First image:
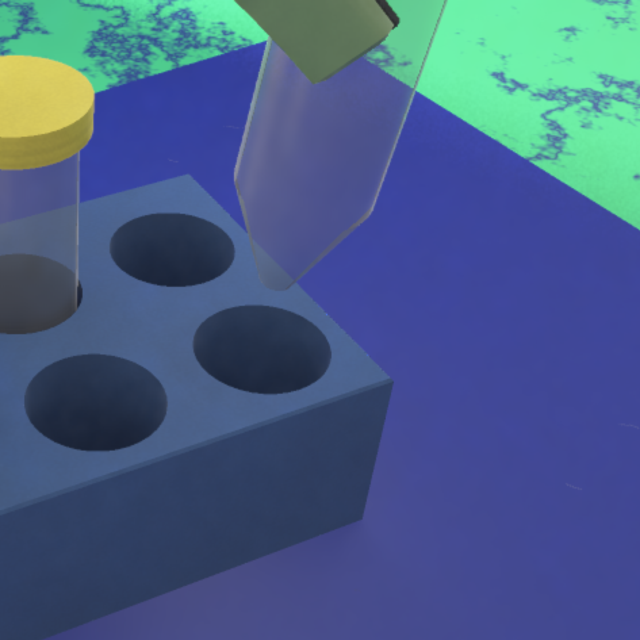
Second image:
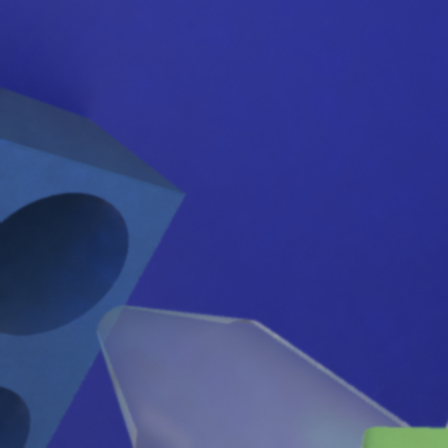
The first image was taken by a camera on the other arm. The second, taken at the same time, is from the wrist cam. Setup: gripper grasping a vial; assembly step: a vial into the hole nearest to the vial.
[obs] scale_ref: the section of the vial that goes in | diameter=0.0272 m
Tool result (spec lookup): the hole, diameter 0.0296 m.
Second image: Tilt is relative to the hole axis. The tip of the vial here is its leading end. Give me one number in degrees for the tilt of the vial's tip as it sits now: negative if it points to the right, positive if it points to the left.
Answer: +6°

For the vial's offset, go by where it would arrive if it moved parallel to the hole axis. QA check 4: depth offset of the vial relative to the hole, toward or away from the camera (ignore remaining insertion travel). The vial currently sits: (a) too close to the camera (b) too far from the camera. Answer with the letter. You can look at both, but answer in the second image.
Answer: b

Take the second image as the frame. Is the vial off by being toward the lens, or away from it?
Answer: Away from the lens, 2.0 mm.

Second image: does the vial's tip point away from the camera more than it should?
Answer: no
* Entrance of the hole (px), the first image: [261, 347]
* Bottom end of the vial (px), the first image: [275, 279]
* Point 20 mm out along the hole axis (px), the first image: [271, 273]
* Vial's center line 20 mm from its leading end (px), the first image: [298, 204]
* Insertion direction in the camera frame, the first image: [0.01, 0.75, 0.66]
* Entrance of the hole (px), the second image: [53, 264]
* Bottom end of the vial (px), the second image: [114, 323]
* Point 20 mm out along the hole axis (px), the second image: [105, 320]
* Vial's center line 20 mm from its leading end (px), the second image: [190, 382]
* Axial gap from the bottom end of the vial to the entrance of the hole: 20.1 mm
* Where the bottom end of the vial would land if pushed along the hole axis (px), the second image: [62, 268]
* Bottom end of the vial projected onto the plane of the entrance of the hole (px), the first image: [265, 353]

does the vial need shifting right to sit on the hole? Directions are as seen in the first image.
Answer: no

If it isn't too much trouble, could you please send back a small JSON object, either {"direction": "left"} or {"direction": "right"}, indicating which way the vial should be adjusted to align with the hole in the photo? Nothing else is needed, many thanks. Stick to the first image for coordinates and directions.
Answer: {"direction": "left"}

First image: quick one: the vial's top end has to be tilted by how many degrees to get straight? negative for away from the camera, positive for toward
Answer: -4°
